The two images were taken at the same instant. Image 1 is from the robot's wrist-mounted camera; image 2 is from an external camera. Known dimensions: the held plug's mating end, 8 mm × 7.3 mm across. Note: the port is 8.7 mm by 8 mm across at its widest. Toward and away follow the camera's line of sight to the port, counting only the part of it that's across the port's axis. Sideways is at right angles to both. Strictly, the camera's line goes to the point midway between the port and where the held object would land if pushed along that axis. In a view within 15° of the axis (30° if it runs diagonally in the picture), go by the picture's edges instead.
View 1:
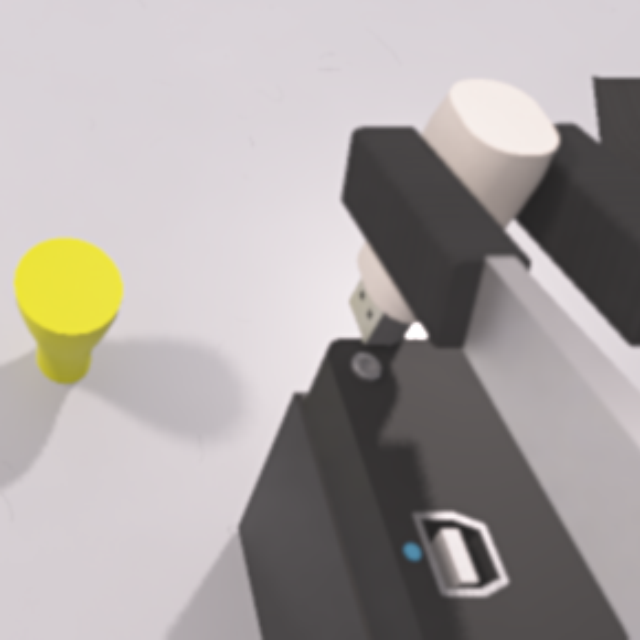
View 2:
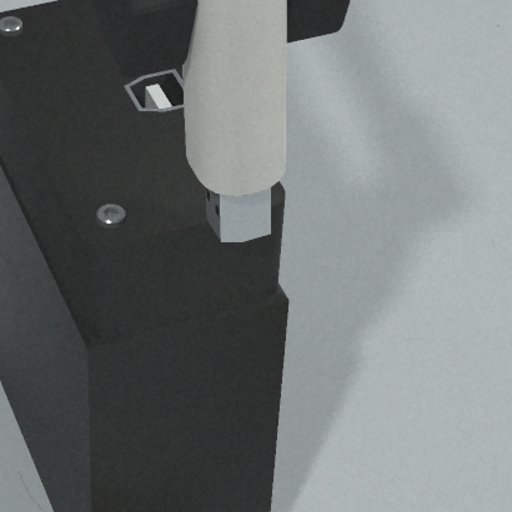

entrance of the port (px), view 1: x=461, y=553
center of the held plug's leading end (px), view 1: x=376, y=323
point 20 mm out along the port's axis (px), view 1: x=513, y=495
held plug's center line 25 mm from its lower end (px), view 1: x=429, y=236
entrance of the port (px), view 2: x=158, y=92
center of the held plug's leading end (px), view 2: x=236, y=224
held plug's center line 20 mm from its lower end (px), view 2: x=234, y=119
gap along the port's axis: 0.4 mm
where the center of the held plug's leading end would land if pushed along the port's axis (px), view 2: x=236, y=226
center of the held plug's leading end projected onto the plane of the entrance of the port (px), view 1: x=376, y=324
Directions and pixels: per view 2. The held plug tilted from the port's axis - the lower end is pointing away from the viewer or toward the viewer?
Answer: away
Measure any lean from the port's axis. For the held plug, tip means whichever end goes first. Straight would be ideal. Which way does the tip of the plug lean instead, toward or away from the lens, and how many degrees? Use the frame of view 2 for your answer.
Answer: Away from the lens, 2°
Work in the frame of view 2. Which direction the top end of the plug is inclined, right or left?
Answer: It is inclined to the left.
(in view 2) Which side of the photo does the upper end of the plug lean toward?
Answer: The left.
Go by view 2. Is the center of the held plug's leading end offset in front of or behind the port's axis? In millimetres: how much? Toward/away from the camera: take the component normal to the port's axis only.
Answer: 32.1 mm in front
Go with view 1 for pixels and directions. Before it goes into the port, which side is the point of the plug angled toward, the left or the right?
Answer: It's angled toward the left.
